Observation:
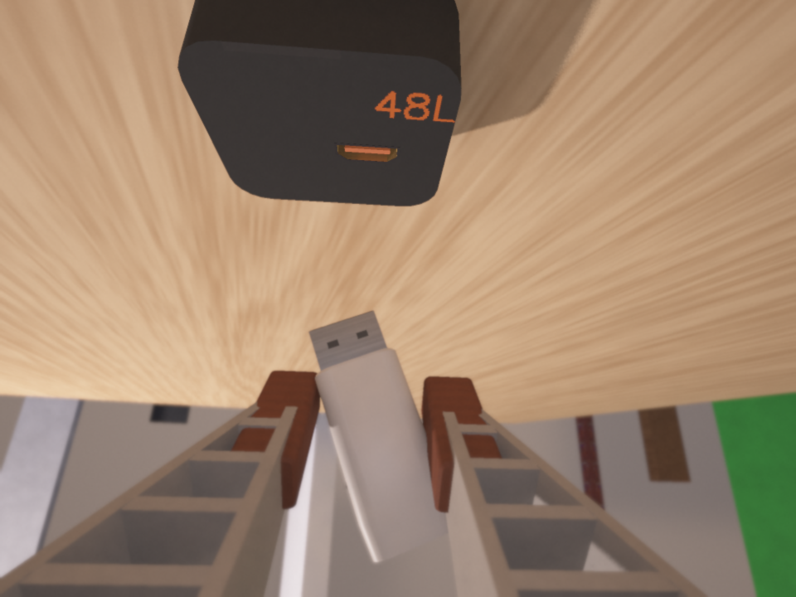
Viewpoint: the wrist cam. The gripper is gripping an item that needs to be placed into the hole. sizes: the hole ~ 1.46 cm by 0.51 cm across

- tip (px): (342, 323)
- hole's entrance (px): (367, 153)
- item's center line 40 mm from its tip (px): (408, 522)
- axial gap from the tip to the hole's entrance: 44 mm
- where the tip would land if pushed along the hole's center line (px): (354, 152)
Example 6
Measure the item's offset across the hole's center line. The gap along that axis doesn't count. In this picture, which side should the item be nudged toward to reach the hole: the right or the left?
It should be nudged toward the right.
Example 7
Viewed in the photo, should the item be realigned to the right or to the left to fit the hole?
Right
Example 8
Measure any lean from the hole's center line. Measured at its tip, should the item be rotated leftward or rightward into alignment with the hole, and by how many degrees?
Rightward, 21.6°
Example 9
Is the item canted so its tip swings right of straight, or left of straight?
Left
